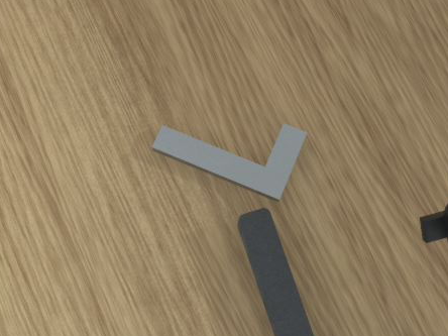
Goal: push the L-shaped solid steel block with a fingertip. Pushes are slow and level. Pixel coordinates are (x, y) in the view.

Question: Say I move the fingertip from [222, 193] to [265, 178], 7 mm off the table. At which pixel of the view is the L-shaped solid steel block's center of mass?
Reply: [237, 160]

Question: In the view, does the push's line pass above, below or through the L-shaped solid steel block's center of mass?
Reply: Below it

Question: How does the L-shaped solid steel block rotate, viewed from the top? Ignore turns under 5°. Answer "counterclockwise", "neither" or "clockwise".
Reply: counterclockwise
